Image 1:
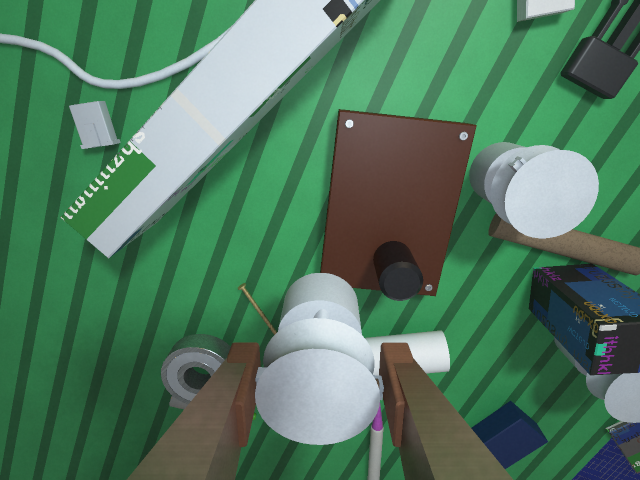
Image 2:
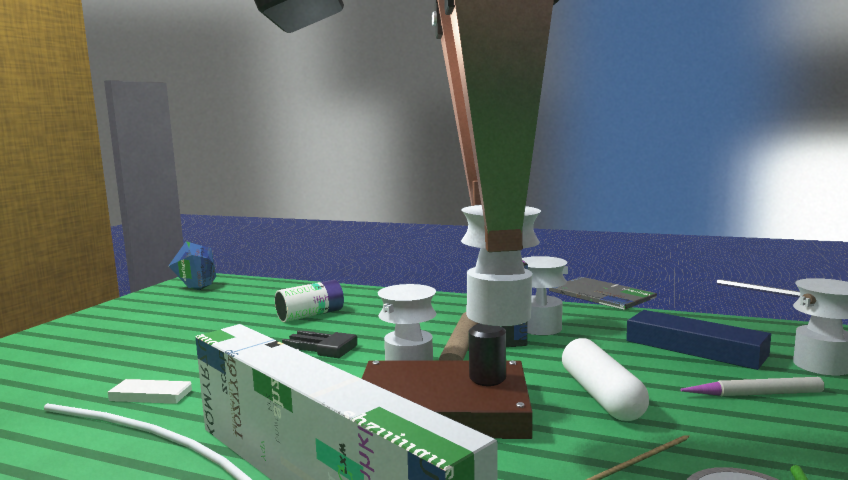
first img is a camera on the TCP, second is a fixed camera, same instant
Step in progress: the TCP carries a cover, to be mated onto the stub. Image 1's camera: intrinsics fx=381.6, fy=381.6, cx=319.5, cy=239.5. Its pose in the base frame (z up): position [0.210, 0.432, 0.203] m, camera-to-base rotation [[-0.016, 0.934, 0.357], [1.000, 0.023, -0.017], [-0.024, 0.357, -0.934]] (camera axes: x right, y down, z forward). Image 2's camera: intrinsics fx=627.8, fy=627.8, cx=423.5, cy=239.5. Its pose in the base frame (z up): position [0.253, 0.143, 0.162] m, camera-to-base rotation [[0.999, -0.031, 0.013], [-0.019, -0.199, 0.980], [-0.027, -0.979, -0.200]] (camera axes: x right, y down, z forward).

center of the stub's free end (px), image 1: [401, 283]
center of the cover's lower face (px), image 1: [320, 305]
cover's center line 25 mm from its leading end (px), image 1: [319, 343]
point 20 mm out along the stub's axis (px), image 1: [410, 306]
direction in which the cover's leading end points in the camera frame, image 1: [0.02, -0.38, 0.92]
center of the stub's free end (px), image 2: [487, 327]
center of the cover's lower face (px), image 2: [498, 315]
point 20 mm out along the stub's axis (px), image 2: [487, 292]
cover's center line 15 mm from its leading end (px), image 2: [499, 285]
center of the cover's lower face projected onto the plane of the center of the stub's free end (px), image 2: [498, 353]
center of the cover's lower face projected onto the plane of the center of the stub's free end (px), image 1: [321, 284]
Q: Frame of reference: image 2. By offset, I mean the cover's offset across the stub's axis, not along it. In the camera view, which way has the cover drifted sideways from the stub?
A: To the right
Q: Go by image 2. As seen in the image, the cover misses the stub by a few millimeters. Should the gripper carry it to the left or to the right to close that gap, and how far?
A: To the left, 5.8 mm
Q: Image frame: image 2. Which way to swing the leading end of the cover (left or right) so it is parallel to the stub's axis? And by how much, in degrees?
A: 1° right
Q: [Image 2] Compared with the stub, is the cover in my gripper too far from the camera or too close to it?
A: It's too close to the camera.
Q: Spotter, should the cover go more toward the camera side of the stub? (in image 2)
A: No
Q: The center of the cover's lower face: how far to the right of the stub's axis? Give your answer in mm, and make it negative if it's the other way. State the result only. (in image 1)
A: -36.3
